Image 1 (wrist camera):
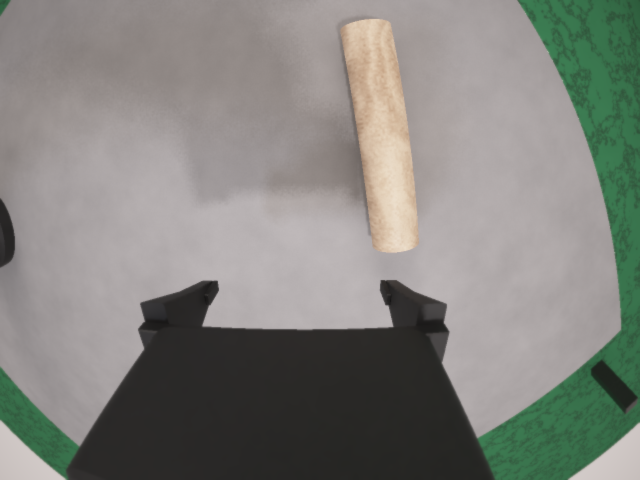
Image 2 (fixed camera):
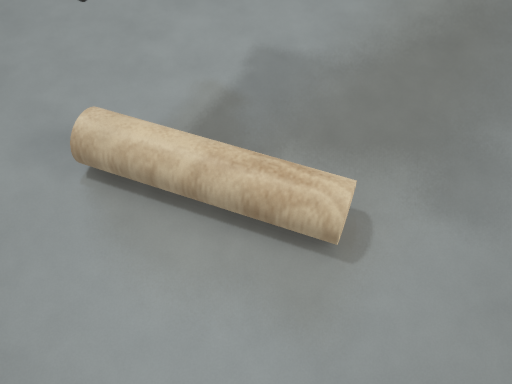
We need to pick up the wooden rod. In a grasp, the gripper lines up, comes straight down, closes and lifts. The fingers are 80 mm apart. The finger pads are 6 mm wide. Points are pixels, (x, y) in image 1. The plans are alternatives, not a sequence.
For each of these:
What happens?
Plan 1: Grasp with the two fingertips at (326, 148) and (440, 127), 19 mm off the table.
It's held firmly, and lifts cleanly.
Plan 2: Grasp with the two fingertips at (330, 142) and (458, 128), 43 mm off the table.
The fingers miss it, and close on air.
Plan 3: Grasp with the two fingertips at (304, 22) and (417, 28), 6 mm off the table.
A finger catches its edge, and pushes it aside.
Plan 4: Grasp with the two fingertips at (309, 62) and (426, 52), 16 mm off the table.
It's held firmly, and lifts cleanly.
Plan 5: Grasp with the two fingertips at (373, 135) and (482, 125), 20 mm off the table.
A finger hits the wooden rod on the way in.
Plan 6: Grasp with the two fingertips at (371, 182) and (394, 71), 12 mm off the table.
A finger hits the wooden rod on the way in.
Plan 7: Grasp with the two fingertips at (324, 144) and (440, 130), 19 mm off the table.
It's held firmly, and lifts cleanly.
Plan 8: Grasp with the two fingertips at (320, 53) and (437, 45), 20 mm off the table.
It's held firmly, and lifts cleanly.
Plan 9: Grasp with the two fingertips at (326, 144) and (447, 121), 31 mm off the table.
It slips out of the fingers as they lift.
